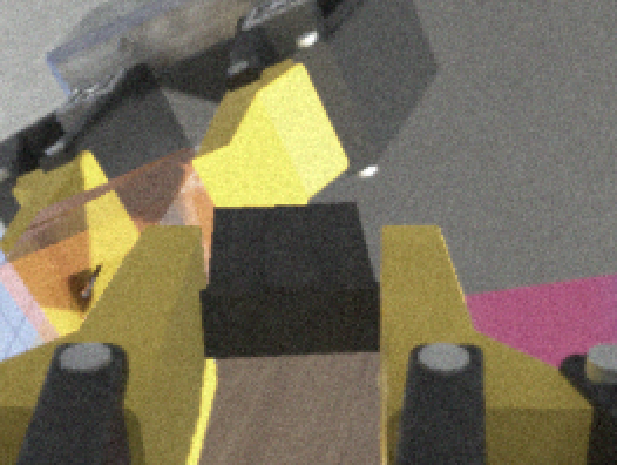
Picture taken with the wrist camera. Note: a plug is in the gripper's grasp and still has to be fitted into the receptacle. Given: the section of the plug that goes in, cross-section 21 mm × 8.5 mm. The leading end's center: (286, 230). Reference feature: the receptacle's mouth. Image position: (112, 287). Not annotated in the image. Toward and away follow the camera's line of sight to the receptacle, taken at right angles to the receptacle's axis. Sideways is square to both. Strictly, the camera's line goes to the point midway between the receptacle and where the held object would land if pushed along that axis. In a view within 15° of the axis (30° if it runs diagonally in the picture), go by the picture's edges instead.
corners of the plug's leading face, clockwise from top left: (214, 206), (355, 201), (355, 253), (217, 258)
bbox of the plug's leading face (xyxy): [214, 201, 355, 258]
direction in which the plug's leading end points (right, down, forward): [-0.07, -0.49, 0.87]
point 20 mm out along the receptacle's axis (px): (79, 353)
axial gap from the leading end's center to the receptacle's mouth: 7.3 mm
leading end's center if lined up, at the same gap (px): (101, 309)
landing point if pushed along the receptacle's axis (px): (290, 209)
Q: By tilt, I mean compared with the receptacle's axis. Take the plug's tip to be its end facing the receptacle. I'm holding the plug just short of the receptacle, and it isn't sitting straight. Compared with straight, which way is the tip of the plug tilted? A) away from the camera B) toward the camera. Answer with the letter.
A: A
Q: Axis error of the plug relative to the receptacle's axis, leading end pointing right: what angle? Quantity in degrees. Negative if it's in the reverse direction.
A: -6
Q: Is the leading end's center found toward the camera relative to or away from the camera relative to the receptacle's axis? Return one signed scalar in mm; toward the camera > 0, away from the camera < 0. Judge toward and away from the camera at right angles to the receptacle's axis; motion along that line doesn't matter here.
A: 25.1
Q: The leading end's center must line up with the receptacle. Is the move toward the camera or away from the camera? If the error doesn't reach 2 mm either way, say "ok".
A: away
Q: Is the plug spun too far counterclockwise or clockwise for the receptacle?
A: Clockwise
